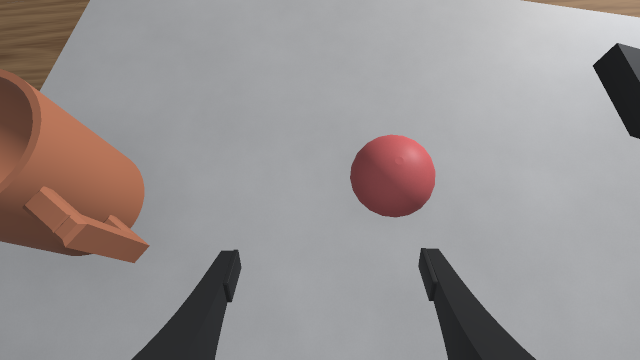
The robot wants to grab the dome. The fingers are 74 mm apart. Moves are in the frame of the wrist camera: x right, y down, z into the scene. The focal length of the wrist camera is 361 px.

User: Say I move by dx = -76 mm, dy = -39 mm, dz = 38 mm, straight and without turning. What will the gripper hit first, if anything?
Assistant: The mug

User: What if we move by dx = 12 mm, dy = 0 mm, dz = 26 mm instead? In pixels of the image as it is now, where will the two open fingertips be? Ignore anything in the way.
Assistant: [276, 246] and [429, 245]

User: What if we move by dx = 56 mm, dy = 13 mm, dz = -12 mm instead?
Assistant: [380, 298] and [576, 297]

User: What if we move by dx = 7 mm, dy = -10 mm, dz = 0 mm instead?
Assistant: [257, 233] and [436, 231]

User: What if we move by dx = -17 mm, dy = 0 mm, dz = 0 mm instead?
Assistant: [199, 258] and [377, 256]
